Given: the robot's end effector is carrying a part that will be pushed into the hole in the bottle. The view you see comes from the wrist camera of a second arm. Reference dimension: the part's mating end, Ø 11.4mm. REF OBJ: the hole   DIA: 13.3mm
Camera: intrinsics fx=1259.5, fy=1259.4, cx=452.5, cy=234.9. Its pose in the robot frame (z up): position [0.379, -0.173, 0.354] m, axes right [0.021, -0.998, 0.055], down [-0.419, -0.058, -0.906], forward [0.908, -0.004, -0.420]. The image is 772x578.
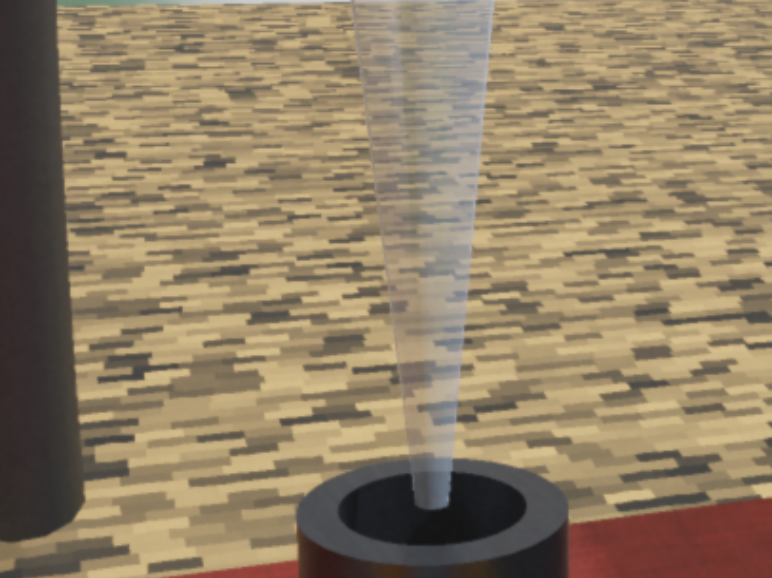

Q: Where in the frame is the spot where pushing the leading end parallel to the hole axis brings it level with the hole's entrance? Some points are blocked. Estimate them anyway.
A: (432,505)

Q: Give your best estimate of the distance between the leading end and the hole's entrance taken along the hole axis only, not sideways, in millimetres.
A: 0.2 mm

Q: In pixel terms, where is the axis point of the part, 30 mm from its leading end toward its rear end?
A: (423,74)

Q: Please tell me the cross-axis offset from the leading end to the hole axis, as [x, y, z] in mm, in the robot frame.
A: [0.0, 0.0, 0.0]

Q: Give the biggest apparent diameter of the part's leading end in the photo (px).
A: 32 px

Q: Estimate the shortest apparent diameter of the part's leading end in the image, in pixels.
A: 12 px

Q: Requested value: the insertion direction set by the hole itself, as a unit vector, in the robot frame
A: [-0.25, -0.08, -0.97]

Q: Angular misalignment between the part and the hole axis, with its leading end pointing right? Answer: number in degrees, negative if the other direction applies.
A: 0

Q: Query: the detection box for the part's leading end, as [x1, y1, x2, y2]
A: [415, 497, 448, 509]

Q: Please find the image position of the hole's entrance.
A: (432,505)

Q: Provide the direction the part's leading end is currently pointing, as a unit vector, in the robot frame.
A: [-0.28, -0.07, -0.96]

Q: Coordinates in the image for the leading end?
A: (432,503)

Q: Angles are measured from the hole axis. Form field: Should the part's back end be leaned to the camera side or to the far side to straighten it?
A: The back end should be leaned 2° to the camera side.

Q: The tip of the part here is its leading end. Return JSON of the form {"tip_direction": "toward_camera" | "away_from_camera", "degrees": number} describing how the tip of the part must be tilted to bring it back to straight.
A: {"tip_direction": "away_from_camera", "degrees": 2}
